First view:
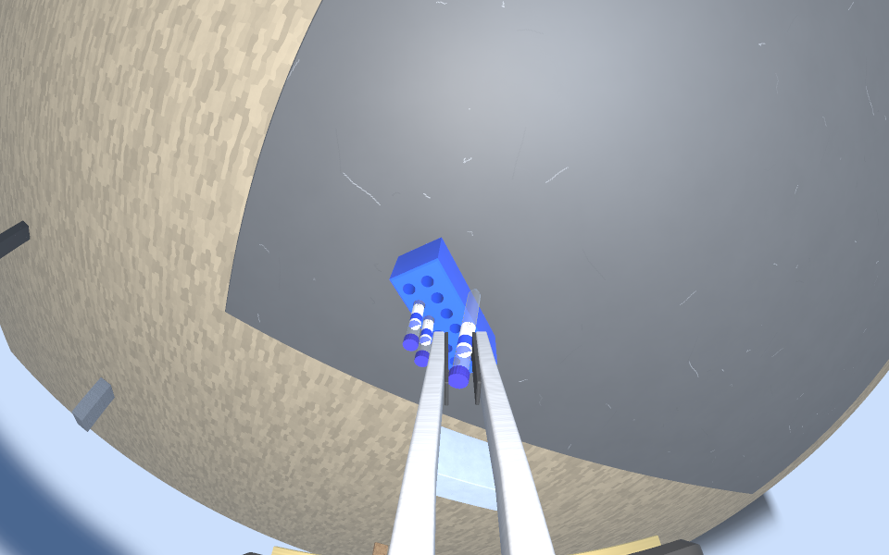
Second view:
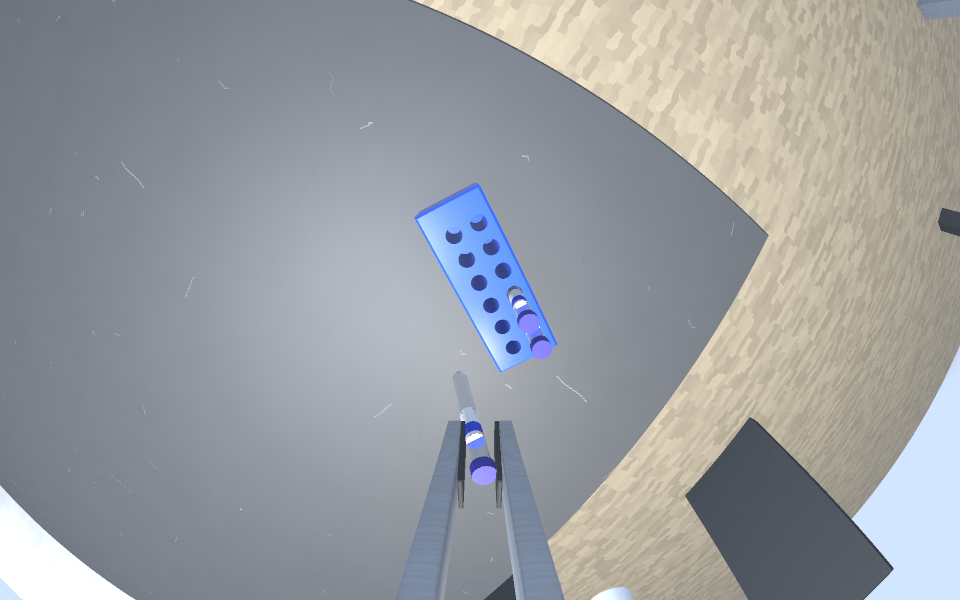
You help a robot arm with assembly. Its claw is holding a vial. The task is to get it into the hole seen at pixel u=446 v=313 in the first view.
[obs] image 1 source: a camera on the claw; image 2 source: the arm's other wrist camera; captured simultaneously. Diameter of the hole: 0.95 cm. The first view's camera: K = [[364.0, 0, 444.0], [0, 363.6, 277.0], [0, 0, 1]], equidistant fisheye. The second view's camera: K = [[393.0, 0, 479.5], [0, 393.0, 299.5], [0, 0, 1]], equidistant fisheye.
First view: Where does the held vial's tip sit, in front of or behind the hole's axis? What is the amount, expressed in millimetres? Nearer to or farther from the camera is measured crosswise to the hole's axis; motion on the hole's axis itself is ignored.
In front, 33.3 mm
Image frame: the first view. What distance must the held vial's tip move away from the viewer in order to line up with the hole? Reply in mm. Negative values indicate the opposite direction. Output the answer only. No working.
33.3
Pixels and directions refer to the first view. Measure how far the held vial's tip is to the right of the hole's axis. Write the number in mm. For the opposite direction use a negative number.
19.3
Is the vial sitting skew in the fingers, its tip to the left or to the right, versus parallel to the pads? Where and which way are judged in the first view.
Right
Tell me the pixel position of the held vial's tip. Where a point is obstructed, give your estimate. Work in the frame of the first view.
(475, 289)
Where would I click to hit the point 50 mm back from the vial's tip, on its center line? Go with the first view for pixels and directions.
(466, 336)
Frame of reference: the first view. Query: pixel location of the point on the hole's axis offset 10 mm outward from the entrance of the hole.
(445, 321)
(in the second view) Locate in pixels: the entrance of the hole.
(491, 305)
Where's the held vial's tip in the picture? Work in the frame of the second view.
(458, 372)
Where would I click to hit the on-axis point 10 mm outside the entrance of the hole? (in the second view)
(492, 311)
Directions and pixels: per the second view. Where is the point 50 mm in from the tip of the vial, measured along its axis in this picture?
(471, 424)
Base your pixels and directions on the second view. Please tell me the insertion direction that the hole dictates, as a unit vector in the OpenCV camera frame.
[-0.06, -0.32, 0.95]
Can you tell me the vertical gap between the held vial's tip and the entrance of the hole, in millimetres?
19.0 mm
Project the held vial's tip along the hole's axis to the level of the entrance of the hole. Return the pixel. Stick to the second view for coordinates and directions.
(457, 357)
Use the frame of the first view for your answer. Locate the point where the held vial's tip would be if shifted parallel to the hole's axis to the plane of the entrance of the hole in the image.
(475, 275)
